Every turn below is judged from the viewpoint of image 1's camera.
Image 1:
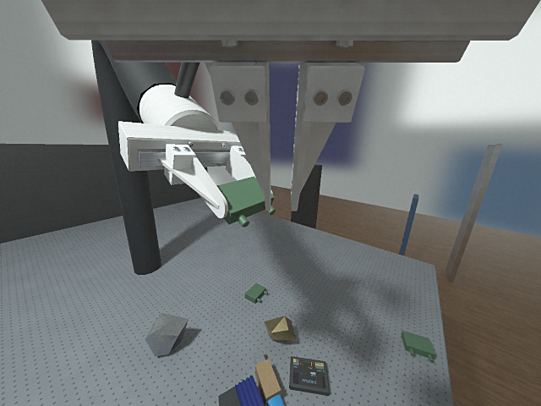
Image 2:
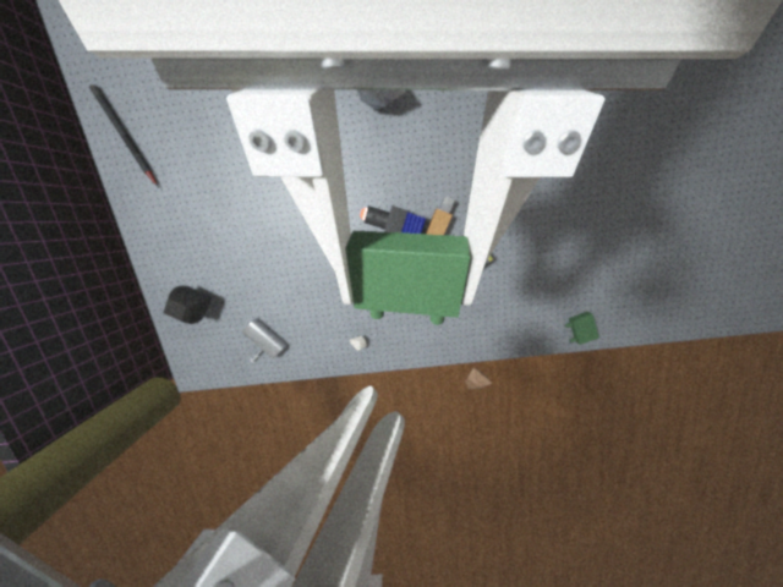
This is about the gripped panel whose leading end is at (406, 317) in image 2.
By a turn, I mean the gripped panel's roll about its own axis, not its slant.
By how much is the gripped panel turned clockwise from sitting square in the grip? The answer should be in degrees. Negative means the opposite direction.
-7
